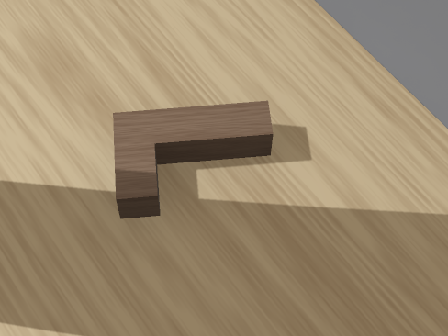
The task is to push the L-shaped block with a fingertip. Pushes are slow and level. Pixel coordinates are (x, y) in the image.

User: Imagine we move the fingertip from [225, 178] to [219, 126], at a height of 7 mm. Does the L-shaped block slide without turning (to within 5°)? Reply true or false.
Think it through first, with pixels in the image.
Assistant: In the image, it goes mostly up.
The center of mass is at [178, 146]. Projected to the push's height, it's at [178, 151].
The push's line passes right of the center of mass.
Pushing up, right of the center of mass, turns it counterclockwise.
Answer: false
